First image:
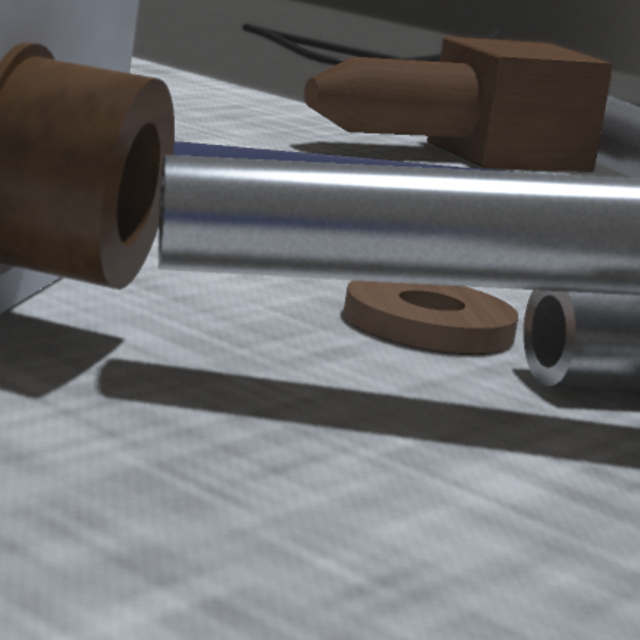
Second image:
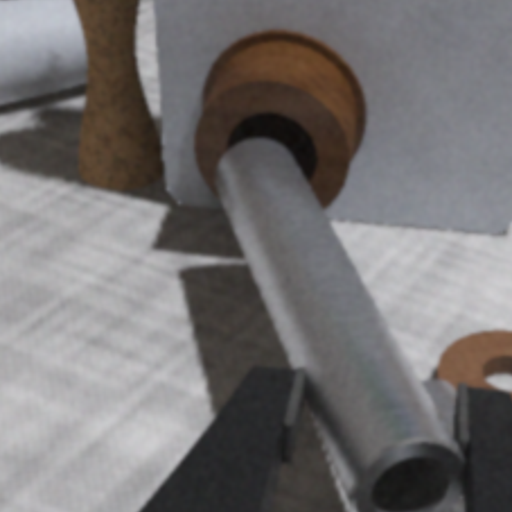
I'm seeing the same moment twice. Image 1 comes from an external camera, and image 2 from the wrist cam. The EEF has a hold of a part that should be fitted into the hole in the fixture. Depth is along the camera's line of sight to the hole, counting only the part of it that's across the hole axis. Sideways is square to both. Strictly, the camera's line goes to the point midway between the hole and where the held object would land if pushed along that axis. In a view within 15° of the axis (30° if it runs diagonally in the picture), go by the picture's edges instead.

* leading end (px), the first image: (161, 212)
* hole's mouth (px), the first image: (139, 184)
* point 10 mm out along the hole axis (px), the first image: (202, 197)
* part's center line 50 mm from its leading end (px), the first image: (503, 230)
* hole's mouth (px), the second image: (272, 155)
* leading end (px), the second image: (257, 177)
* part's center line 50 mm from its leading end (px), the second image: (316, 298)
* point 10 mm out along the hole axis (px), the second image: (265, 178)
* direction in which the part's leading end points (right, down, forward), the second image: [-0.33, -0.57, 0.76]
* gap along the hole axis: 5 mm
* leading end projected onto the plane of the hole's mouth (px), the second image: (260, 166)
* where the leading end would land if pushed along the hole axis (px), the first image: (131, 206)
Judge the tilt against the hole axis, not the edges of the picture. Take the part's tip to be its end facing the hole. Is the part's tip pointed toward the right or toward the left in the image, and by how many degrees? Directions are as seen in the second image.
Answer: Toward the left, 18°
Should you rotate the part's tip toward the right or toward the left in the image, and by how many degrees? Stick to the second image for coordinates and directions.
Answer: Toward the right, 18°
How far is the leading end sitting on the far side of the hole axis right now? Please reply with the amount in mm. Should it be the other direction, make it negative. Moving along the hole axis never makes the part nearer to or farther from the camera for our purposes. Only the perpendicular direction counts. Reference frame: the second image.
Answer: 3
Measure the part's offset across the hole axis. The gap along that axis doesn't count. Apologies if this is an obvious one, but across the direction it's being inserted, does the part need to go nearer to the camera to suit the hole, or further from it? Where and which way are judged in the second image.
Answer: nearer
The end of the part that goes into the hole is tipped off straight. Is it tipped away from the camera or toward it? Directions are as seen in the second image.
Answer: away
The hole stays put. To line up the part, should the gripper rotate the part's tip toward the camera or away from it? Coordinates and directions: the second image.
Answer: Rotate the tip 9° toward the camera.
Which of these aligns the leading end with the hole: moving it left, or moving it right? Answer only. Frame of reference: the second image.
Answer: right
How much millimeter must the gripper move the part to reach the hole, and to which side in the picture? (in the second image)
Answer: 2 mm to the right
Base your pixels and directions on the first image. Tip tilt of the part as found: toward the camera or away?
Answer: As found, the tip is tilted 19° toward the camera.
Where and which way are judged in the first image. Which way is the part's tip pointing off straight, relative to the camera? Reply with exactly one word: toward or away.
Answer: toward
